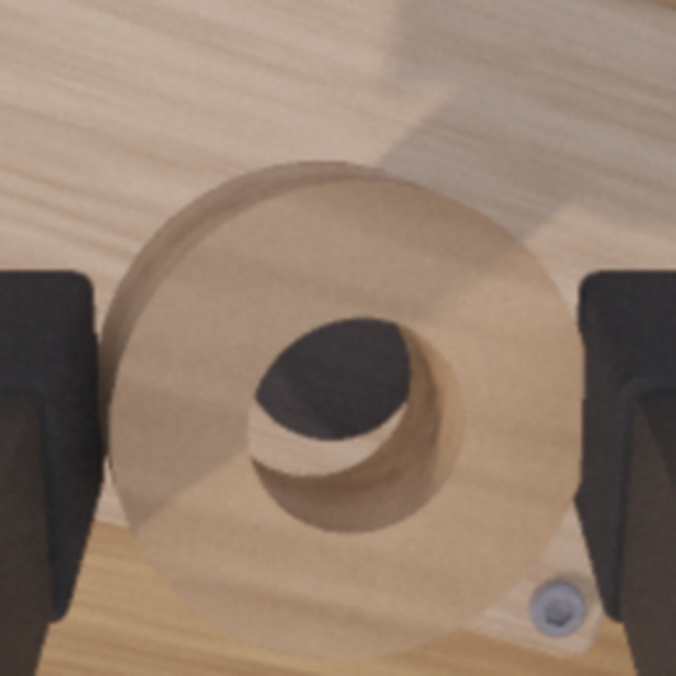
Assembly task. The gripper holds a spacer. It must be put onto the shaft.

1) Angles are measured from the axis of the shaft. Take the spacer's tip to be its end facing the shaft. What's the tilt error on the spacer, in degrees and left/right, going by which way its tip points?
11.6° left
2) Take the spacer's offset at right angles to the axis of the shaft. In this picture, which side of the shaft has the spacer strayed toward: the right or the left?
It has strayed toward the left.
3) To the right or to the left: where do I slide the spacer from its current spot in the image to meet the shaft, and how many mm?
To the right, 1.4 mm
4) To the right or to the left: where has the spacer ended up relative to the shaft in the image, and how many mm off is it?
To the left, 1.4 mm
